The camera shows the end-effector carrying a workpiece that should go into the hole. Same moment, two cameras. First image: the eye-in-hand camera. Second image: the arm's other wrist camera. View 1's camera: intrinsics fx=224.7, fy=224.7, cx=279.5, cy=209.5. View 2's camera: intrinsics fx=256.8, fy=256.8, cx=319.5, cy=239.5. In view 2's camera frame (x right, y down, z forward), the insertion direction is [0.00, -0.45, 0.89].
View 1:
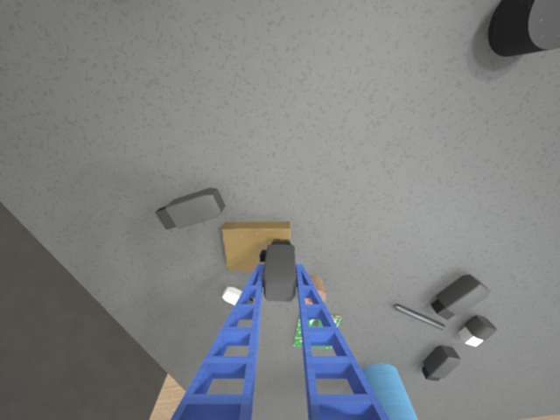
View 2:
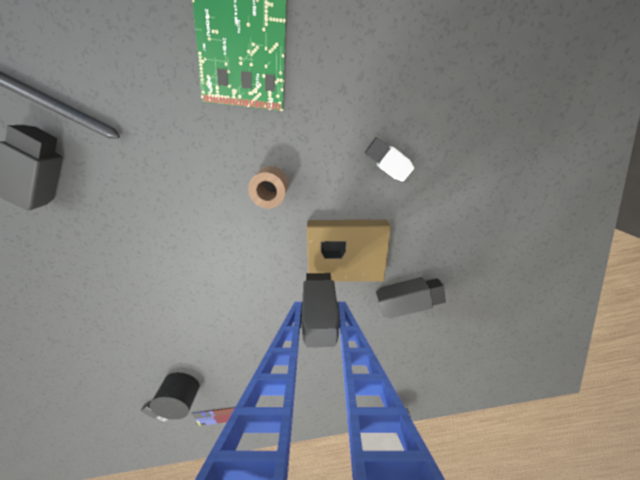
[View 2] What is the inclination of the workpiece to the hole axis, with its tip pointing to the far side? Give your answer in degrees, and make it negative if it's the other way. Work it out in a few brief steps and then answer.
If it were straight, the workpiece would be seen about 36° from end-on
It's seen about 38° from end-on
Its rear end leans 38 - 36 = 2° to the far side, so its tip points to the near side
So: -2
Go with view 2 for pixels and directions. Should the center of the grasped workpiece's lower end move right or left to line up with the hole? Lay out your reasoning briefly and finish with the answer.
Tip at [318, 280], hole at [333, 250]
Gap along the axis ≈ 11.3 mm
Pushed straight in, it lands at [318, 271]
Its miss has a component of 15.6 px left
Scale that way ≈ 1.29 px/mm
Offset = 15.6 / 1.29 = 12.1 mm
So: right
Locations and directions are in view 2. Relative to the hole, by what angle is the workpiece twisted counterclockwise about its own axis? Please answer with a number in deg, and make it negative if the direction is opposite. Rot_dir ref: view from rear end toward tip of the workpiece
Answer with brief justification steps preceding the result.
Across its tip, its midline runs from [306, 280] to [330, 280]
Matched to the hole, that would run from [306, 280] to [330, 280]
So it's rolled about 0°
So: 0
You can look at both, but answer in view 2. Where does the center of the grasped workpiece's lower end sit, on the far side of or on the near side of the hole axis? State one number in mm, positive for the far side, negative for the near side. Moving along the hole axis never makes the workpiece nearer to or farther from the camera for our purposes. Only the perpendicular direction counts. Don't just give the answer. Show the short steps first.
View 2: tip at [318, 280], hole at [333, 250]
View 1: tip at [281, 246], hole at [269, 255]
Let g be the gap along the axis, d the offset away from view 2's camera, and s the offset to the right in view 2
s ≈ -12.1 mm
In view 2 it looks 21.6 mm out along the axis: 0.49 g + 0.87 d + 0.06 s = 21.6
In view 1 it looks -9.0 mm out along the axis: 0.62 g - 0.78 d + 0.09 s = -9.0
Solving: g = 11.4 mm, d = 19.2 mm
So: 19.2
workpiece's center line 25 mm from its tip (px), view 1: [280, 264]
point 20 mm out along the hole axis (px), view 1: [268, 270]
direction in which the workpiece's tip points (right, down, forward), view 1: [0.03, -0.42, 0.91]
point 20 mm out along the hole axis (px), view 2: [334, 264]
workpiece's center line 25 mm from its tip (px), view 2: [319, 303]
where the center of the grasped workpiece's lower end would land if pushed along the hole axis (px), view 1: [281, 238]
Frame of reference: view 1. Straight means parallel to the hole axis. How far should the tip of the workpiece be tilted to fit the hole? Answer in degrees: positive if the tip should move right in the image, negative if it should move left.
-2°
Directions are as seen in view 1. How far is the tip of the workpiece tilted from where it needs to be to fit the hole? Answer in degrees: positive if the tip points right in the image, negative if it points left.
+2°
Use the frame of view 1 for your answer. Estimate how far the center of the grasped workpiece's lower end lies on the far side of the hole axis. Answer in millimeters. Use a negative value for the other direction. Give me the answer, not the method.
-20.1
